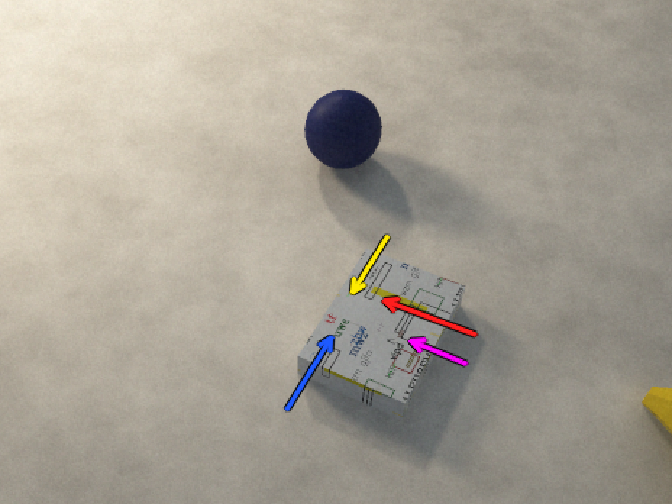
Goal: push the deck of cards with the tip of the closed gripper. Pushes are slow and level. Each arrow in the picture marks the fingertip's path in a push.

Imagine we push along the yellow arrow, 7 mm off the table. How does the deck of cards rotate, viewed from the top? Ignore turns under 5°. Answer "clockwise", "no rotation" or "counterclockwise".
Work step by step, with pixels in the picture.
The push goes from (387, 236) to (352, 292).
In the picture, it goes mostly down.
The center of mass is at (382, 329).
The push's line passes left of the center of mass.
Pushing down, left of the center of mass, turns it counterclockwise.
Answer: counterclockwise
